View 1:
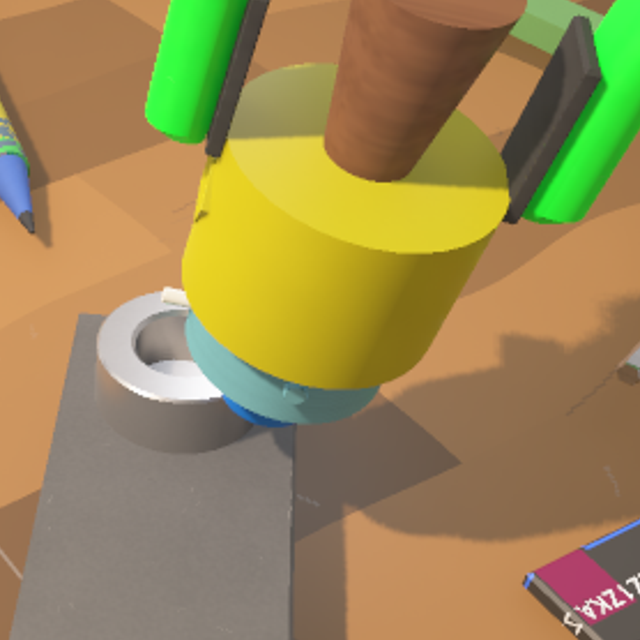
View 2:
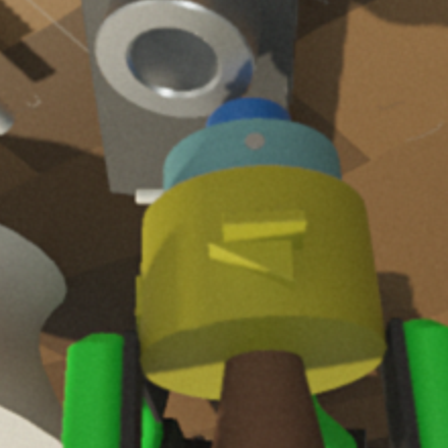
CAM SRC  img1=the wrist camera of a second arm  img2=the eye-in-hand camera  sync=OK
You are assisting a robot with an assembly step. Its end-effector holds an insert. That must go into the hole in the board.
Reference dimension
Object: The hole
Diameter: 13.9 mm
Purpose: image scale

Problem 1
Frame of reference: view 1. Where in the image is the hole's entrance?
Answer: (183, 342)
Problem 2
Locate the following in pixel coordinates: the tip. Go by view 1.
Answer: (265, 391)
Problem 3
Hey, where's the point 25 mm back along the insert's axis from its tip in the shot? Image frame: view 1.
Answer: (322, 257)
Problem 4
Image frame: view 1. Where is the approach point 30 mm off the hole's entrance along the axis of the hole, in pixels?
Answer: (200, 162)
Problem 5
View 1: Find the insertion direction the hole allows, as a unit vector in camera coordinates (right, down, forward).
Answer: [0.01, 0.70, 0.71]
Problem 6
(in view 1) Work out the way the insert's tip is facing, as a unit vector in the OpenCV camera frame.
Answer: [-0.15, 0.61, 0.78]
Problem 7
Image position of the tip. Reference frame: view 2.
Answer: (248, 122)
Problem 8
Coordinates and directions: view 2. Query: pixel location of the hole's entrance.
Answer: (173, 63)
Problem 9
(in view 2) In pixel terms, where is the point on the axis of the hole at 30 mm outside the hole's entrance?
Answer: (132, 220)
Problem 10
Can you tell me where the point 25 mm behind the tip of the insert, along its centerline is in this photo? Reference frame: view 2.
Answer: (257, 260)
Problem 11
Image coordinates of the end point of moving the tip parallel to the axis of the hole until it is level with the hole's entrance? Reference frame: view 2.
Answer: (249, 116)
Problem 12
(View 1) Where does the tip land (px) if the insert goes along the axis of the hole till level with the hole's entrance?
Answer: (263, 398)
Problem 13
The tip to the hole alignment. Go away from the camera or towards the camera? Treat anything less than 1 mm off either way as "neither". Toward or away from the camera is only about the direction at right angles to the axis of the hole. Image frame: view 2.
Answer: Towards
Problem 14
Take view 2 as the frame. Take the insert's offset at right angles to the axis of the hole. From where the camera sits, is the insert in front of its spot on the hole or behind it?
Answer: behind
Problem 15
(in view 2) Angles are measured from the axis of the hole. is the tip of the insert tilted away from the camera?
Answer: no
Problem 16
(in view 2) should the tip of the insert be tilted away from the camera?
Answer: yes
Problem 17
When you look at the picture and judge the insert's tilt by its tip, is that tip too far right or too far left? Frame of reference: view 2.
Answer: The tip is too far left.
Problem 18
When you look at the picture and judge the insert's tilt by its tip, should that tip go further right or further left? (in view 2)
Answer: The tip should go further right.
